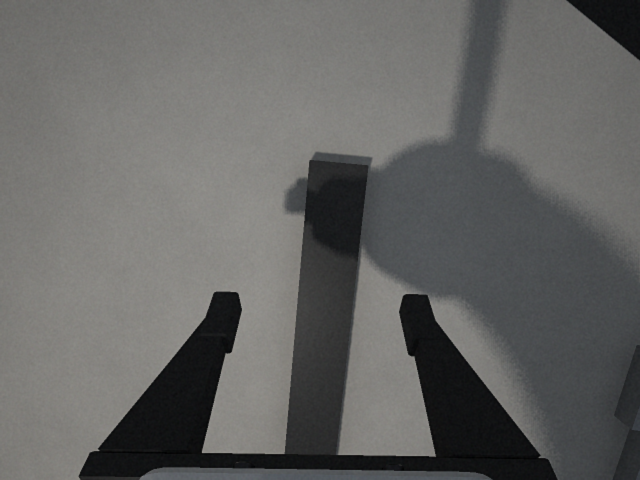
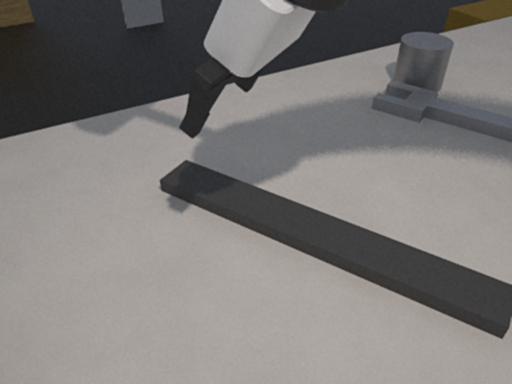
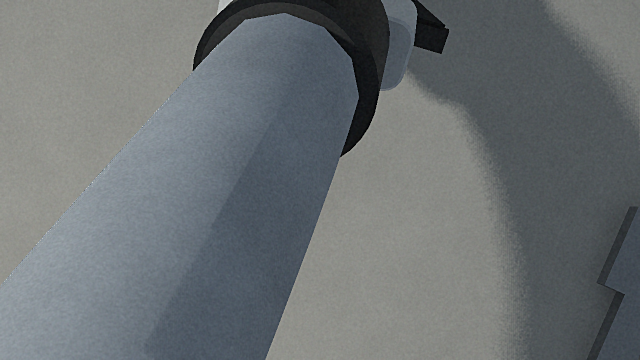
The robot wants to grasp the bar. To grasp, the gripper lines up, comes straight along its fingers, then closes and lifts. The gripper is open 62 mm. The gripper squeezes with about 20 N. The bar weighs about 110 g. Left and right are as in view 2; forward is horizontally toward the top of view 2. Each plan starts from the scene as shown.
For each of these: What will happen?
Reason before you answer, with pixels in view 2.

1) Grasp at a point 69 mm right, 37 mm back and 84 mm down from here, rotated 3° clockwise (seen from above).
Open fingertips: (294, 255) and (329, 205)
Their height above the table: 8 mm
Way in: clear.
The fingers overlap it by 7 mm from their tips.
Width at the pads: 35 mm
Once gripped, the pads press on it head-on.
Weight: about 110 g
Center of mass: (313, 231)
The pads can hold that.
Answer: It's held firmly, and lifts cleanly.

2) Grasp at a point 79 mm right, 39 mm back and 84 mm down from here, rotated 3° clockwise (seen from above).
Open fingertips: (310, 259) and (343, 208)
Their height above the table: 8 mm
Way in: clear.
The fingers overlap it by 7 mm from their tips.
Width at the pads: 34 mm
Once gripped, the pads press on it head-on.
Weight: about 110 g
Center of mass: (313, 231)
The pads can hold that.
Answer: It's held firmly, and lifts cleanly.

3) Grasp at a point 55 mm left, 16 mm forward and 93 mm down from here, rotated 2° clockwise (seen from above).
Open fingertips: (138, 216) and (184, 176)
Their height above the table: -1 mm
Way in: a finger hits the bar at (199, 164).
Answer: A finger hits the bar on the way in.

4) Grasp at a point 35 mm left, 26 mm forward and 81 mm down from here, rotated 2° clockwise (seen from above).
Open fingertips: (162, 197) and (205, 159)
Their height above the table: 11 mm
Way in: clear.
The fingers overlap it by 4 mm from their tips.
Width at the pads: 35 mm
Once gripped, the pads press on it head-on.
Weight: about 110 g
Center of mass: (313, 231)
The pads can hold that.
Answer: It's held firmly, and lifts cleanly.

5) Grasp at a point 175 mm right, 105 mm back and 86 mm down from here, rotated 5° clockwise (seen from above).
Open fingertips: (483, 344) and (501, 274)
Their height above the table: 7 mm
Way in: clear.
The fingers overlap it by 9 mm from their tips.
Width at the pads: 34 mm
Once gripped, the pads press on it head-on.
Weight: about 110 g
Center of mass: (313, 231)
The pads can hold that.
Answer: It's held firmly, and lifts cleanly.

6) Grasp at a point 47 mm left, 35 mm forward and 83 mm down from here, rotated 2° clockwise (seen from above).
Open fingertips: (150, 192) and (193, 154)
Their height above the table: 9 mm
Way in: clear.
The fingers overlap it by 6 mm from their tips.
Width at the pads: 35 mm
Once gripped, the pads press on it head-on.
Weight: about 110 g
Center of mass: (313, 231)
The pads can hold that.
Answer: It's held firmly, and lifts cleanly.

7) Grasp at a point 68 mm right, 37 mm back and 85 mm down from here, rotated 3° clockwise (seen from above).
Open fingertips: (293, 257) and (328, 207)
Their height above the table: 7 mm
Way in: clear.
The fingers overlap it by 8 mm from their tips.
Width at the pads: 35 mm
Once gripped, the pads press on it head-on.
Weight: about 110 g
Center of mass: (313, 231)
The pads can hold that.
Answer: It's held firmly, and lifts cleanly.
